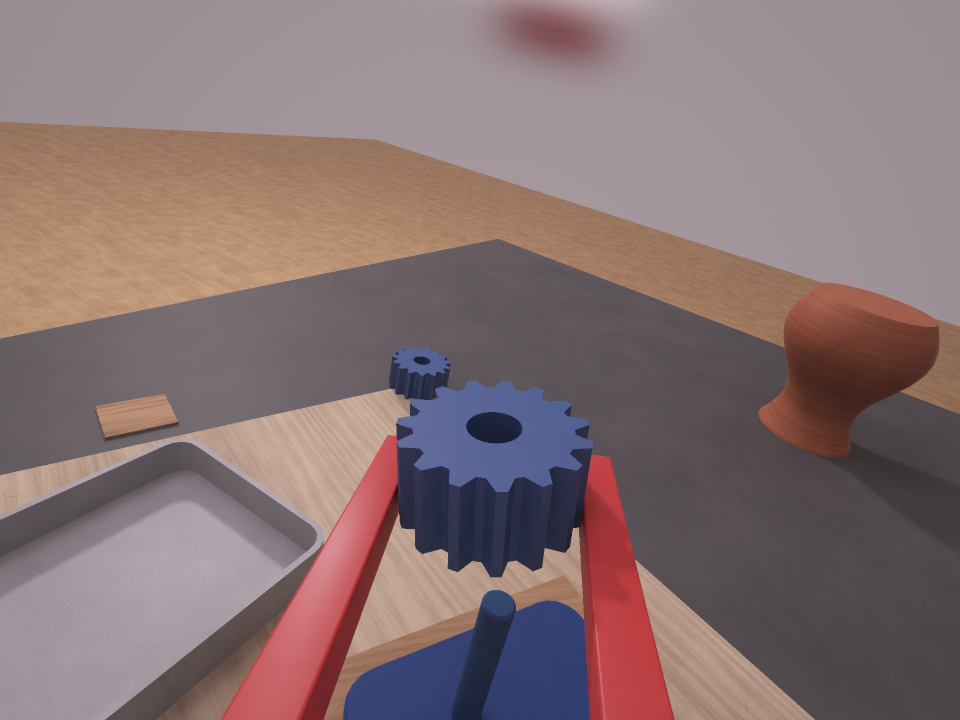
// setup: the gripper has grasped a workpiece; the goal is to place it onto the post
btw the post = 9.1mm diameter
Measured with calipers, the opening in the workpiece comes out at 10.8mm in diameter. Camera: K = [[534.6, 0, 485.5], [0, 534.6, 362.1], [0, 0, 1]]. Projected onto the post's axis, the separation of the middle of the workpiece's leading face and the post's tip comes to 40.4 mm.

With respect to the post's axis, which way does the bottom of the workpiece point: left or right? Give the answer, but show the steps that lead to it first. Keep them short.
Bottom at (489, 504)
10 mm back along its center line: (492, 465)
If it were straight, that would be at (499, 467)
The difference has a component of 7.7 px left
At about 5.05 px/mm, that's 7.7 / 5.05 = 1.5 mm
Its rear end leans asin(1.5 / 10) = 9° that way, so its bottom points right
Answer: right
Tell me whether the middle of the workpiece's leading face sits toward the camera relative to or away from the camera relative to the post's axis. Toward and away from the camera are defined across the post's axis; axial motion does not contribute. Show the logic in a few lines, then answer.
Bottom at (489, 504), post at (499, 603)
Gap along the axis ≈ 40.4 mm
Pushed straight on, it lands at (457, 628)
Its miss has a component of 38.1 px toward the camera
Scale that way ≈ 3.48 px/mm
Offset = 38.1 / 3.48 = 10.9 mm
Answer: toward
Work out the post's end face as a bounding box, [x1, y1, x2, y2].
[485, 590, 513, 616]
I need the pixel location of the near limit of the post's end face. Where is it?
(496, 615)
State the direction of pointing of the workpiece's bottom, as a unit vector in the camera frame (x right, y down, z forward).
[-0.04, 0.89, 0.45]
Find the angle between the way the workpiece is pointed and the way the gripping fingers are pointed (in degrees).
90
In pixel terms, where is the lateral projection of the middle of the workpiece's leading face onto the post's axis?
(536, 483)
